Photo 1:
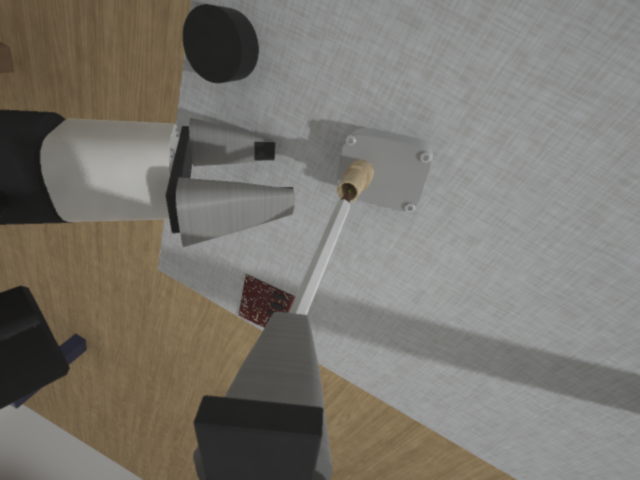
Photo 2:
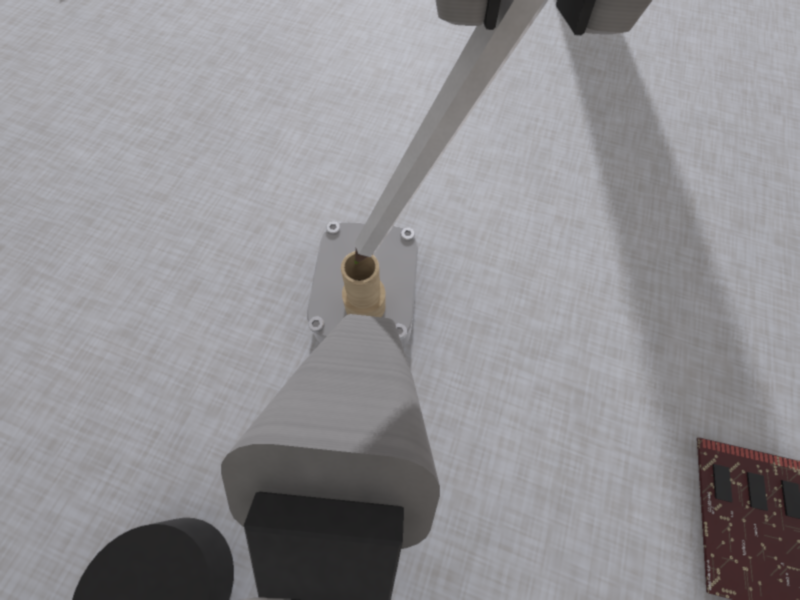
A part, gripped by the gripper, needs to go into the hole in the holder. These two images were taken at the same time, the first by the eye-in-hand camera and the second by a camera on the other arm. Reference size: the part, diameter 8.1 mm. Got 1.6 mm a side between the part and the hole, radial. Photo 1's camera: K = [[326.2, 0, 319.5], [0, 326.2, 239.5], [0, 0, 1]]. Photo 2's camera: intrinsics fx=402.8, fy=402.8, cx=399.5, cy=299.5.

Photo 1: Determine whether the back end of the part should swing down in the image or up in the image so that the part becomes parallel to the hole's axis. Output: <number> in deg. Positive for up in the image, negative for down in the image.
20
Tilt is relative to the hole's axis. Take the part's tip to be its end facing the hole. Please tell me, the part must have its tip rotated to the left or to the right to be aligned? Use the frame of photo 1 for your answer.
To the left.
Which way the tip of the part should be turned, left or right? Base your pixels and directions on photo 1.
It should be turned to the left.
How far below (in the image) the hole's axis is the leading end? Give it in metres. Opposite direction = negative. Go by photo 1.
-0.0015
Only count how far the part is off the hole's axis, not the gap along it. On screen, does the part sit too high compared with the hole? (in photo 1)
Yes
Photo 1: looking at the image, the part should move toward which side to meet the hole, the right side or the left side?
the left side
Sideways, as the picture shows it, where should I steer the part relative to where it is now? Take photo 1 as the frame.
Further left
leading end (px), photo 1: (350, 189)
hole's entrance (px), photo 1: (347, 191)
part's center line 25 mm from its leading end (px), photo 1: (337, 219)
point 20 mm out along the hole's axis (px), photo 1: (338, 205)
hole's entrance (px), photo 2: (359, 266)
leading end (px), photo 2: (355, 262)
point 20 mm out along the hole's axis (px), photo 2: (355, 236)
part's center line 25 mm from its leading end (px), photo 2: (377, 227)
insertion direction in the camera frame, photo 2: [-0.02, 0.40, 0.92]
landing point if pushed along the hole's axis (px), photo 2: (355, 263)
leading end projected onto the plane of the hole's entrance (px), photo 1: (350, 189)
